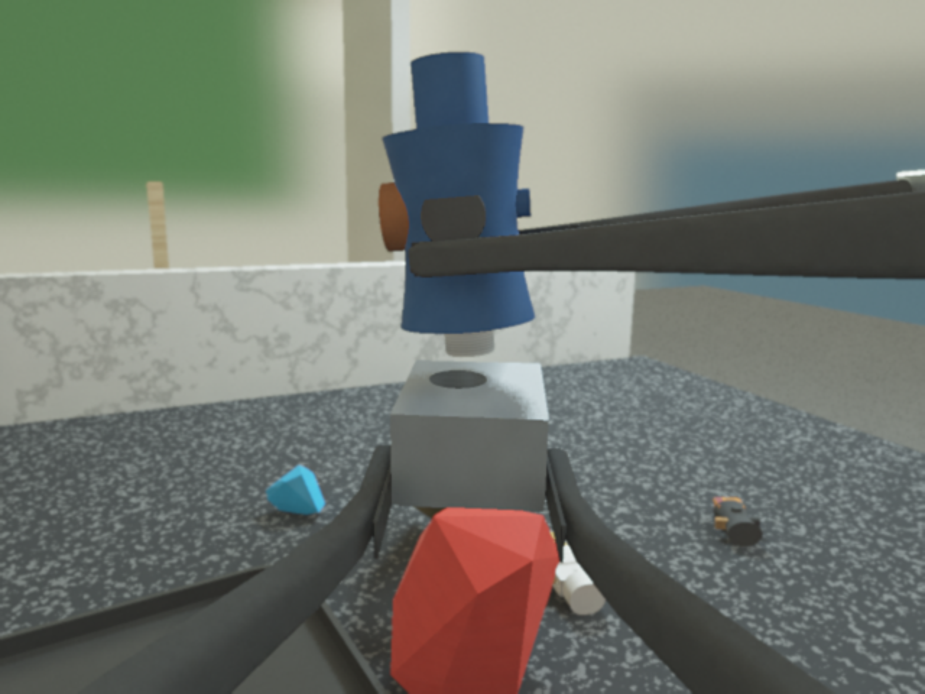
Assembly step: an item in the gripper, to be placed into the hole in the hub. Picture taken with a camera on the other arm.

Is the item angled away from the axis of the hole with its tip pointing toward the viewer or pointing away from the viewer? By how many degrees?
Toward, 4.1°

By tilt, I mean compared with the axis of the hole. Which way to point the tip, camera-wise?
Away from the camera.

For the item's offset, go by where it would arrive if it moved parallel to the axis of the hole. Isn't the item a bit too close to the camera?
No

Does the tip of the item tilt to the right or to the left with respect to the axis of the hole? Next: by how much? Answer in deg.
Right, 5.3°

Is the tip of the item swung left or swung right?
It's swung right.
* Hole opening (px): [458, 378]
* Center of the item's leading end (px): [470, 352]
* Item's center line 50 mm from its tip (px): [449, 82]
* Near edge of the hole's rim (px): [457, 388]
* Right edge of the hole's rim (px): [487, 379]
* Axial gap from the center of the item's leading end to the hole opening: 3.0 mm
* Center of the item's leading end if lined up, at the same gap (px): [458, 363]
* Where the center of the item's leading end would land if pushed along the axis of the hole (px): [470, 366]
